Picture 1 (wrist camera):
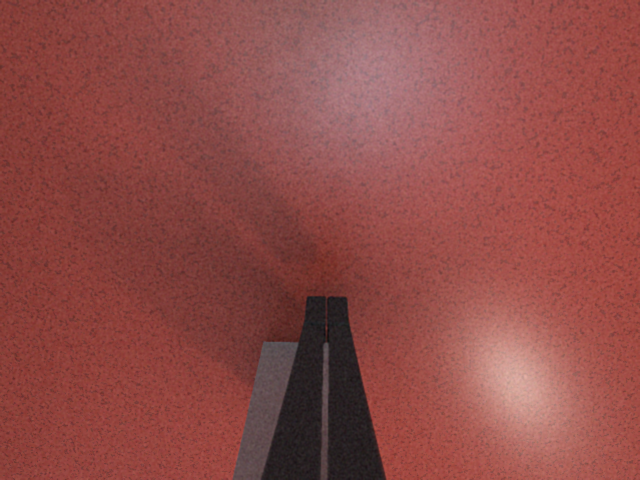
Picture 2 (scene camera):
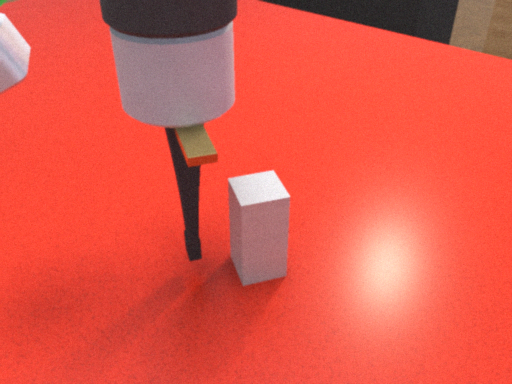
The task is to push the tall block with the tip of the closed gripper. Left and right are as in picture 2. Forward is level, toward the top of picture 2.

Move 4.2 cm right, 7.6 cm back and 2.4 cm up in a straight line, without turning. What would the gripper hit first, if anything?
Nothing
